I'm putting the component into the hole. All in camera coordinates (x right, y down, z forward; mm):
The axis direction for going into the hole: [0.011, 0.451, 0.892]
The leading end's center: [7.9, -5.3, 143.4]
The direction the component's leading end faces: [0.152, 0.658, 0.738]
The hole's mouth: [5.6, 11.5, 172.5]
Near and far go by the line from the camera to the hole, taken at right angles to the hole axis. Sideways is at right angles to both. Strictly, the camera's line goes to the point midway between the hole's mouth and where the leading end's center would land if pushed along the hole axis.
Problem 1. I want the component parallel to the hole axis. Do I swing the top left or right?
right

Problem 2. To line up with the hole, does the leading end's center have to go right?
no

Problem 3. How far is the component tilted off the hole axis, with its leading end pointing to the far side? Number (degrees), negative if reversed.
-14.2

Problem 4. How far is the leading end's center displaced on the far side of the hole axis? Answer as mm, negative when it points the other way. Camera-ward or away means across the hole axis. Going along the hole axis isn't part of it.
2.1
